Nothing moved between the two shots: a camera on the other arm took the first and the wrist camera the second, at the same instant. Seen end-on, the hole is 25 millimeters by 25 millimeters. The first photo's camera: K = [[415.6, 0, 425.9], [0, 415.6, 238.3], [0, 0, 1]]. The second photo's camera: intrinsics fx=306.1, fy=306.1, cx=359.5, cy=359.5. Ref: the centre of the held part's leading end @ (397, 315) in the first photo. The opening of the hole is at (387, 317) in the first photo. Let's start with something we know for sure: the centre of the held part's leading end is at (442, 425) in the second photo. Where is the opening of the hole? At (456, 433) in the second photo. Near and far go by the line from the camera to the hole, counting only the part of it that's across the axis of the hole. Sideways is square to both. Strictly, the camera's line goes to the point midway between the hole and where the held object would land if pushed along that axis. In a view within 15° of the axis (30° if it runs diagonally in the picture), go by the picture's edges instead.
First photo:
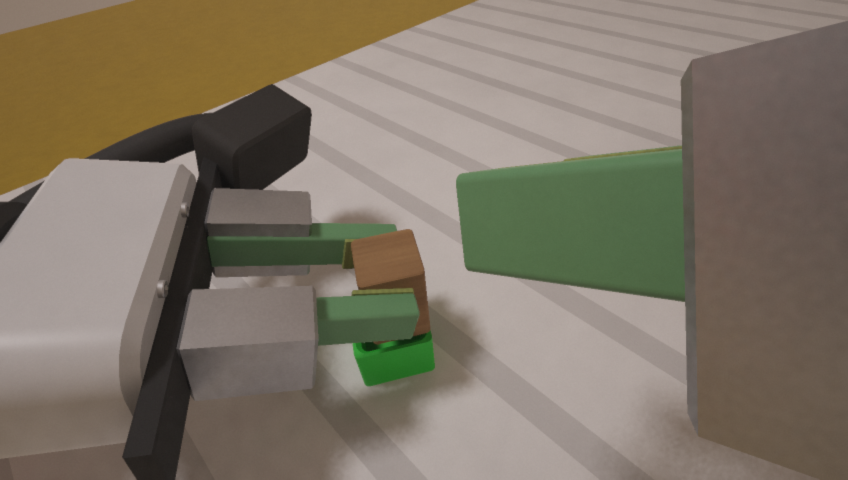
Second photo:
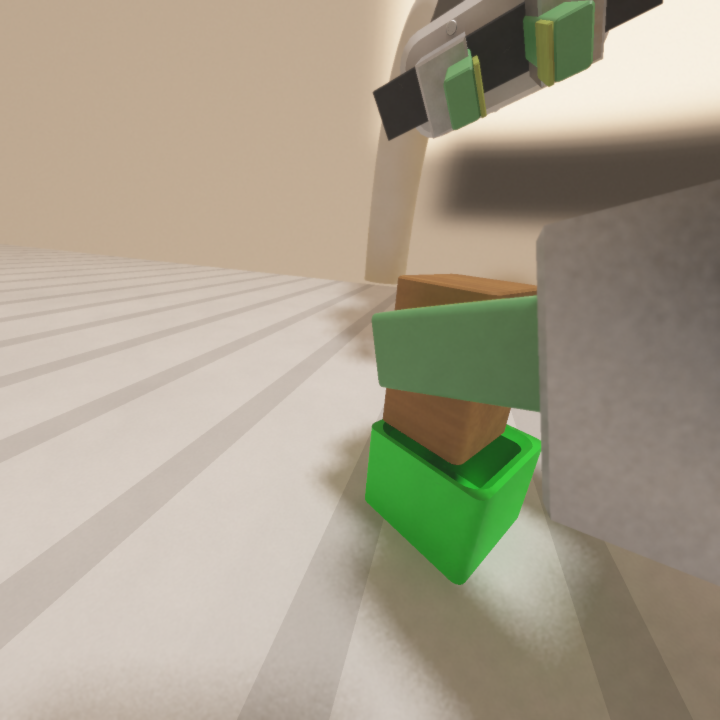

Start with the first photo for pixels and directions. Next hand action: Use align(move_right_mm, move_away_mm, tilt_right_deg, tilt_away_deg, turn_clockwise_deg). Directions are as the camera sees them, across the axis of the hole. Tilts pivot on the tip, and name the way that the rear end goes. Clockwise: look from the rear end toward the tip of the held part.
align(-4.2, 0.2, 0, 0, 0)
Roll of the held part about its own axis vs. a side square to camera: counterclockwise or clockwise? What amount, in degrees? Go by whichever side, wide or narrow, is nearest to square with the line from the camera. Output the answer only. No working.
Counterclockwise, 1°
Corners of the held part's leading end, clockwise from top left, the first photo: (367, 300), (418, 288), (430, 331), (374, 344)
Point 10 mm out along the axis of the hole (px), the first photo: (384, 303)
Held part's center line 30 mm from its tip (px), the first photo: (388, 268)
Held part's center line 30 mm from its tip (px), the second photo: (464, 312)
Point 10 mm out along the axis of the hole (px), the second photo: (463, 398)
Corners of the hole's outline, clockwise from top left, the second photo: (385, 427), (442, 399), (527, 440), (476, 486)
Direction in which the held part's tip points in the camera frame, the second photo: [-0.07, 0.93, 0.37]
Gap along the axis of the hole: 0.1 mm
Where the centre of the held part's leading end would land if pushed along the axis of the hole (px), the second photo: (442, 425)
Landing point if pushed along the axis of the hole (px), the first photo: (397, 315)
